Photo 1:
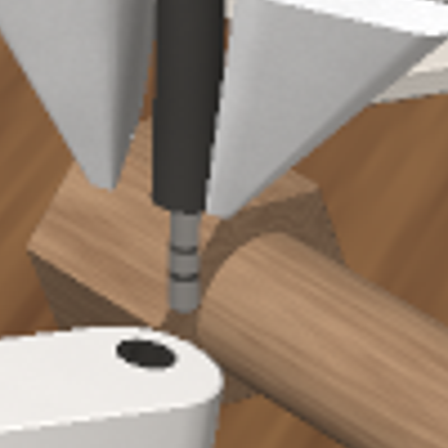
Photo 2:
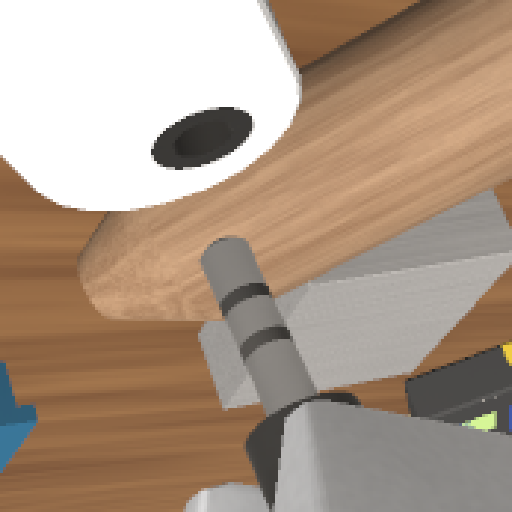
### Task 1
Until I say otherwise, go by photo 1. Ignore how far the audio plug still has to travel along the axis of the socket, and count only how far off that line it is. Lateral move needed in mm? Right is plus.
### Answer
-3.3 mm
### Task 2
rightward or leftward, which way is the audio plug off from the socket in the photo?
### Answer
rightward
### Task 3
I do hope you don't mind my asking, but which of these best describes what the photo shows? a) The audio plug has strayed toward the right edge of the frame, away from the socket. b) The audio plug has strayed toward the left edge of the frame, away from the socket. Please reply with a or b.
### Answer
a
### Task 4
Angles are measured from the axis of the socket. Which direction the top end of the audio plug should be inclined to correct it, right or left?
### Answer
It should be inclined to the right.
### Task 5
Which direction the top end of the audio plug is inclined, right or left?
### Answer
It is inclined to the left.
